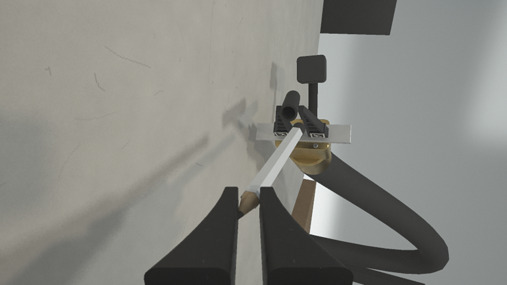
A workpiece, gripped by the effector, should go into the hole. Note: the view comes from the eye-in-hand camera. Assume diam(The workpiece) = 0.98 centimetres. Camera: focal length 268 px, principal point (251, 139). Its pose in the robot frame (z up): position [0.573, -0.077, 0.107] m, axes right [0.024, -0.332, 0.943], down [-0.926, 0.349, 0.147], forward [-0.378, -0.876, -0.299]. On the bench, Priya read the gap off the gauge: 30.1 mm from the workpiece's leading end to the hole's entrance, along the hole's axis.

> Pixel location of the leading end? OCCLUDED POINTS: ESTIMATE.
(299, 128)
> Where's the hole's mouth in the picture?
(288, 113)
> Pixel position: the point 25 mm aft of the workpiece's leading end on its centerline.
(291, 140)
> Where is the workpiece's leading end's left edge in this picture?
(294, 126)
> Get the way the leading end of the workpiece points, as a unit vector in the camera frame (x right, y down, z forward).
[0.38, -0.36, 0.85]
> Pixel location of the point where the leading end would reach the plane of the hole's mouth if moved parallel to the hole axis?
(300, 116)
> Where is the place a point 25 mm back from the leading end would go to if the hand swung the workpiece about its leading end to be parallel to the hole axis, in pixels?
(297, 140)
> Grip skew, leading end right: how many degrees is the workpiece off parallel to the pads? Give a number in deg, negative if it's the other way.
22
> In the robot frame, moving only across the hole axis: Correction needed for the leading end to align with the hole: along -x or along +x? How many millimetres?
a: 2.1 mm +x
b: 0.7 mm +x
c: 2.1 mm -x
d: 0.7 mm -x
a
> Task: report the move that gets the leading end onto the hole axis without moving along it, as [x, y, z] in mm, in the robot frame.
[2.1, 1.4, -10.7]
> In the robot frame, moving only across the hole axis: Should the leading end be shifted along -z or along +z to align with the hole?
-z
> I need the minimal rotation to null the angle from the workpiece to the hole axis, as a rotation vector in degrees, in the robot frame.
[10, 0, -1]
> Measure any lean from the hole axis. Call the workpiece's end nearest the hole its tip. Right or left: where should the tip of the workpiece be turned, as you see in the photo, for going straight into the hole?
left
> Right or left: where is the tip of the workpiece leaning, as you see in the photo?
right
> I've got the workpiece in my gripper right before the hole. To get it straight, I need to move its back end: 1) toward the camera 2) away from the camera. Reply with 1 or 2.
1
